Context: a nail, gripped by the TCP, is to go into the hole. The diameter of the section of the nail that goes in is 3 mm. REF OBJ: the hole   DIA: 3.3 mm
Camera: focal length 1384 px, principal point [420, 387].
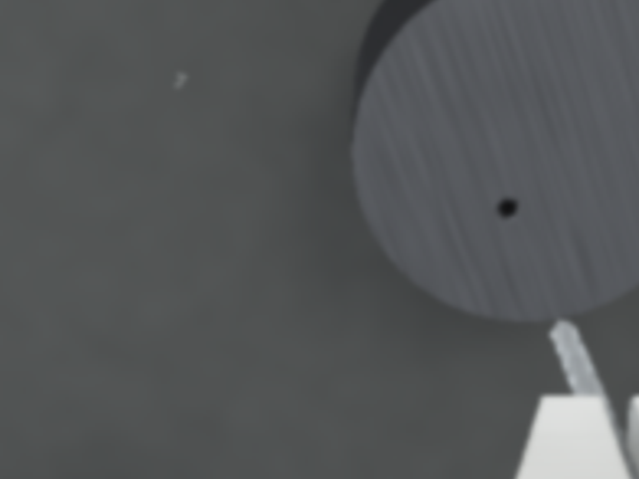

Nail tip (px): [559, 322]
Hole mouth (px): [508, 209]
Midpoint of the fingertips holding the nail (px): [611, 428]
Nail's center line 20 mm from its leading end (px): [583, 379]
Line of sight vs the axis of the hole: 20°
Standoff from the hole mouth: 64.6 mm
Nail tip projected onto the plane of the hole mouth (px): [509, 166]

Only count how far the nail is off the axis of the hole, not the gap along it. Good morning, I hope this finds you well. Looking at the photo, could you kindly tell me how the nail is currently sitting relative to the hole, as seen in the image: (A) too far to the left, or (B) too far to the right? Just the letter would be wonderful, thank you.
B

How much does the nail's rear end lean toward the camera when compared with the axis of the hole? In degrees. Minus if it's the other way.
5

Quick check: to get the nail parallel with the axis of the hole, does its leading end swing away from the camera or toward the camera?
Toward

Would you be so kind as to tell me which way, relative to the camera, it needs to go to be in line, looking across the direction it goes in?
Away from the camera
